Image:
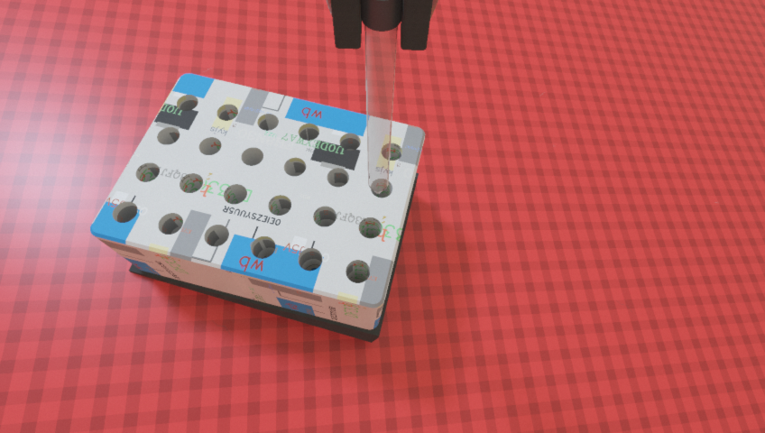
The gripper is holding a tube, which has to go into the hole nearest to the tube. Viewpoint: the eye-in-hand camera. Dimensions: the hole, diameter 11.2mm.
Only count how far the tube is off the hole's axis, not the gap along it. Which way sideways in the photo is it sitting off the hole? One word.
right
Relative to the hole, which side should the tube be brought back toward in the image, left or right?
Left
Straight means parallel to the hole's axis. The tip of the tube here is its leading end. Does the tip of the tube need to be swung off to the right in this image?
No.
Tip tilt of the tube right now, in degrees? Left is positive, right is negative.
-2°
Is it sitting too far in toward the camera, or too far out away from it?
Too far out away from it
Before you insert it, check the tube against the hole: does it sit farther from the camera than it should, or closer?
Farther
